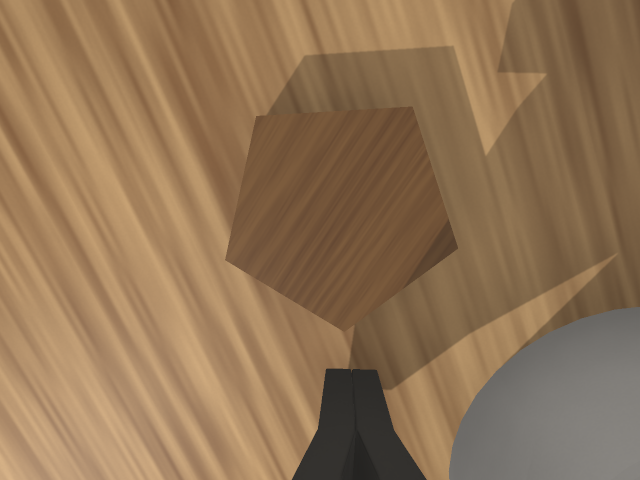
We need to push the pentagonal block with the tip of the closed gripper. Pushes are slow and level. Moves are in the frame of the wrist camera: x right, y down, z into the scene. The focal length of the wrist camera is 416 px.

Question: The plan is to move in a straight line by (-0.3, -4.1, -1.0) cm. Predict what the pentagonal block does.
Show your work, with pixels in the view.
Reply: The push goes from (349, 397) to (342, 279).
In the view, it goes mostly up.
The center of mass is at (338, 212).
The push's line passes through the center of mass.
Pushing up, through the center of mass, slides it with almost no turn.
Answer: It slides along with almost no turn.
